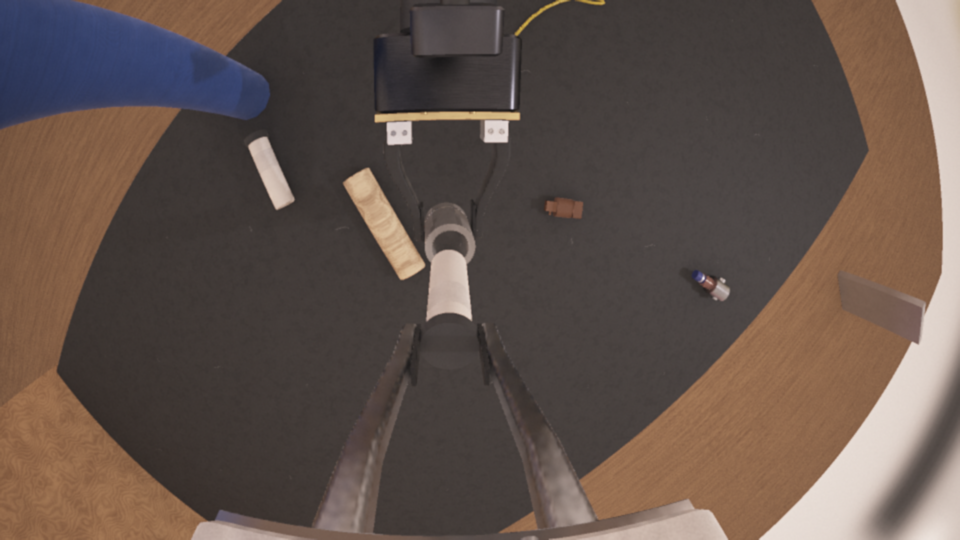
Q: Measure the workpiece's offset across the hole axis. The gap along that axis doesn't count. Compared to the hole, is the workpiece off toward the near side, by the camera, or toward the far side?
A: Toward the far side, 4 mm.
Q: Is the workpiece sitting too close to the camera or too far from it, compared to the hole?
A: Too far
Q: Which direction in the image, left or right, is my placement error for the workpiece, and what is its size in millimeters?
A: Left, 3 mm
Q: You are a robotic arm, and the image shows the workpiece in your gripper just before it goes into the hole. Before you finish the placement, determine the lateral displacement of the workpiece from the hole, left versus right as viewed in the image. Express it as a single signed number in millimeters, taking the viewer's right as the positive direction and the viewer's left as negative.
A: -3 mm
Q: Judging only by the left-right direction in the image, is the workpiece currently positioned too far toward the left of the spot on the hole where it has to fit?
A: Yes
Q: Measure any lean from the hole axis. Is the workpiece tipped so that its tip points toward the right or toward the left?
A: Its tip points toward the right.
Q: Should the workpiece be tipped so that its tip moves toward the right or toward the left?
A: Its tip should move toward the left.
